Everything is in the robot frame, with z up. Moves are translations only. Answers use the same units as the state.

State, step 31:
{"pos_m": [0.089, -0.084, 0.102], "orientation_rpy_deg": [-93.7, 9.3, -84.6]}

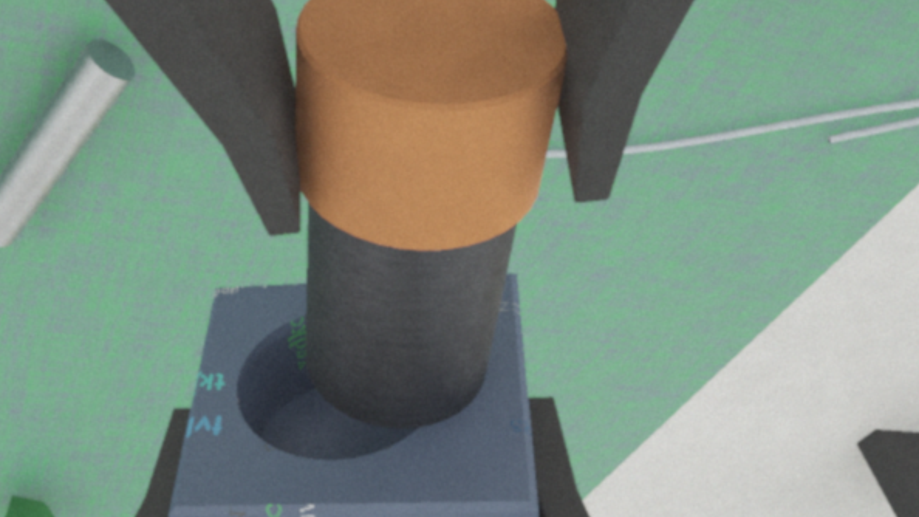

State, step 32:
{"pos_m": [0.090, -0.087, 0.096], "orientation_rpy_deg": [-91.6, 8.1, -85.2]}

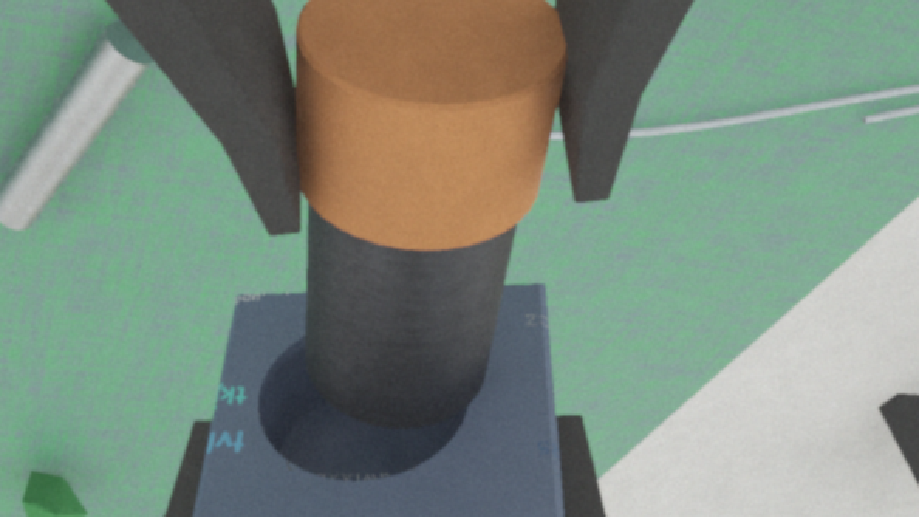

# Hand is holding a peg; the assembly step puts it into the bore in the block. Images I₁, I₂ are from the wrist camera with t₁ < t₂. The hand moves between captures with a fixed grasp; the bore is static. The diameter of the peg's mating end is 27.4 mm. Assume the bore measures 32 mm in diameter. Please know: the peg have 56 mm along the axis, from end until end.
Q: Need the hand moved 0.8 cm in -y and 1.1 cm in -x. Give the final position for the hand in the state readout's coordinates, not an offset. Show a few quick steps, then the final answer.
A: Now at [0.090, -0.087, 0.096]
Move by [-0.011, -0.008, 0.000]
x: 0.090 - 0.011 = 0.079
y: -0.087 - 0.008 = -0.095
z: 0.096 + 0.000 = 0.096
So: [0.079, -0.095, 0.096]

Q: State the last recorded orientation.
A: [-91.6, 8.1, -85.2]

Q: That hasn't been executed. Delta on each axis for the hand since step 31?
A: [0.001, -0.003, -0.006]
